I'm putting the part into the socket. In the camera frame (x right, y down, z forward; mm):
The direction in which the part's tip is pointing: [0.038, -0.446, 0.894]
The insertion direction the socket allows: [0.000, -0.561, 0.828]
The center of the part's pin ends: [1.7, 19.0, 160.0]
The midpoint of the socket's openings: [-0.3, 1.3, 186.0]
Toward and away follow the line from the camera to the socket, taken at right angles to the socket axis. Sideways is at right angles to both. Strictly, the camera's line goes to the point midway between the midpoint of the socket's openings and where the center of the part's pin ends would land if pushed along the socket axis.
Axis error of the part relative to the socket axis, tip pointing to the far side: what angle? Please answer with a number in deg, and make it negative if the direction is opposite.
8

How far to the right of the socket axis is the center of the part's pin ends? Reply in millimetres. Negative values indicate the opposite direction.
2

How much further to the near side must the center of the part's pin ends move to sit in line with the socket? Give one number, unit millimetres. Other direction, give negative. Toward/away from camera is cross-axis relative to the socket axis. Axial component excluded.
0

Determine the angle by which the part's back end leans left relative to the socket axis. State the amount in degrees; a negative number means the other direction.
2
